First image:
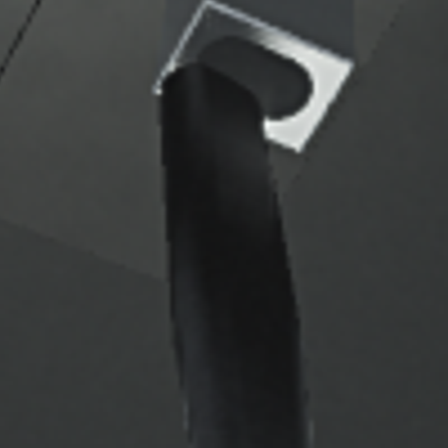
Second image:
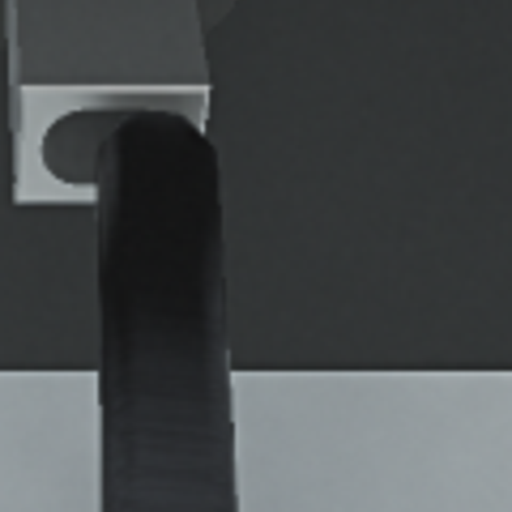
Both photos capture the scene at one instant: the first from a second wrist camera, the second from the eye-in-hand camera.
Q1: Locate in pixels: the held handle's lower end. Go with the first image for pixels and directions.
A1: [208, 85]
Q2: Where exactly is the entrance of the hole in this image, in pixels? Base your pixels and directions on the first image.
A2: [254, 79]
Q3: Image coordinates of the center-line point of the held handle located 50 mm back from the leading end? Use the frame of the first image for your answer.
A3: [241, 363]
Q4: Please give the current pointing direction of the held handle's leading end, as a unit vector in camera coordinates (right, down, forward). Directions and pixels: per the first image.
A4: [-0.19, -0.31, 0.93]
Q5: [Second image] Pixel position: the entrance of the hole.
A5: [110, 148]
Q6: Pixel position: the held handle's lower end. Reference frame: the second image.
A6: [155, 127]
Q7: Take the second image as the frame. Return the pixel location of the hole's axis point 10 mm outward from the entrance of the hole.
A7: [117, 213]
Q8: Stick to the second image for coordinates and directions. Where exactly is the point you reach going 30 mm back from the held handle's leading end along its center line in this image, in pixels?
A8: [164, 384]
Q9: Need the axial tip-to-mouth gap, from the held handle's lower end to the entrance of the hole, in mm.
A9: 0.5 mm
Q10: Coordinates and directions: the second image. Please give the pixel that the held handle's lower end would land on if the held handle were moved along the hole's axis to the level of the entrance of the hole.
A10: [155, 124]
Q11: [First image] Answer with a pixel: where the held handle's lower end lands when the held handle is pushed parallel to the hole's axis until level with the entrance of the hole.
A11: [208, 82]
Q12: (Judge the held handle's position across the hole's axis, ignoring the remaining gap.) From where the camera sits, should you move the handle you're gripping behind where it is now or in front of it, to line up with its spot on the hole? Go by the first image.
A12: In front
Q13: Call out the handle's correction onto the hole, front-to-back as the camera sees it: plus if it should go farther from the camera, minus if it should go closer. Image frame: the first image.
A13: -0.8 mm
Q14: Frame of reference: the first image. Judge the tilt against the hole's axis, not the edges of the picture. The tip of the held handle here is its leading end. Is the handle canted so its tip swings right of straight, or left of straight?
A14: Left
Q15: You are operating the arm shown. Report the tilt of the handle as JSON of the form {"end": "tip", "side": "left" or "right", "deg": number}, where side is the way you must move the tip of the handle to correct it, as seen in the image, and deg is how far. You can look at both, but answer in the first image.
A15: {"end": "tip", "side": "right", "deg": 5}
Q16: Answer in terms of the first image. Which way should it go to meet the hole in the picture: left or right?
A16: Right
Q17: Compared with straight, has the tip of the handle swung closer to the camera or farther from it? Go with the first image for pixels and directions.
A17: farther
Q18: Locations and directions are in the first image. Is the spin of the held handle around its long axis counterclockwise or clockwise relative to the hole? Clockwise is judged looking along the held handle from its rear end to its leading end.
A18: clockwise
